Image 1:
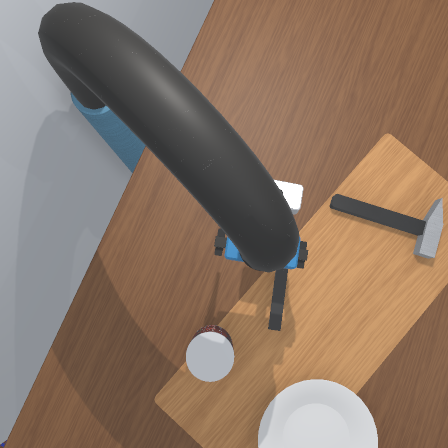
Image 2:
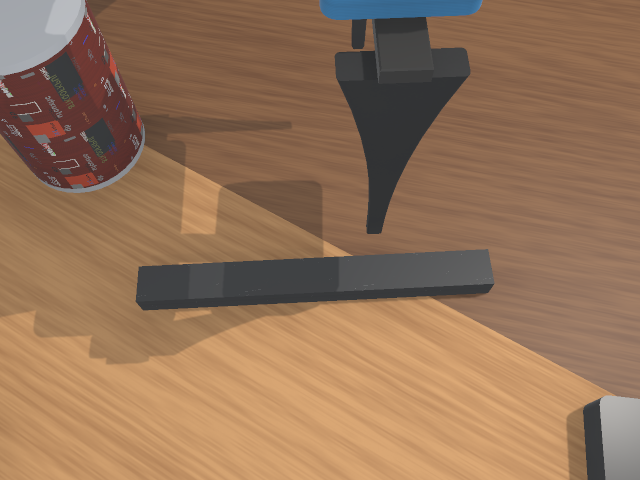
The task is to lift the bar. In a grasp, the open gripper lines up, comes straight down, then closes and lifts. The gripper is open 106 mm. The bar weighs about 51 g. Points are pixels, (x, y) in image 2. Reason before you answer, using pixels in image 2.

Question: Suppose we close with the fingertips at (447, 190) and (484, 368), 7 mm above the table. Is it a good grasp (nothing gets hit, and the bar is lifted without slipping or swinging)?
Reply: Way in: clear.
The fingers overlap it by 8 mm from their tips.
Width at the pads: 20 mm
Once gripped, the pads press on it head-on.
Weight: about 51 g
Center of mass: (315, 279), 83 mm horizontally from the middle of where it's gripped
The pads can hold that.
Answer: Yes.
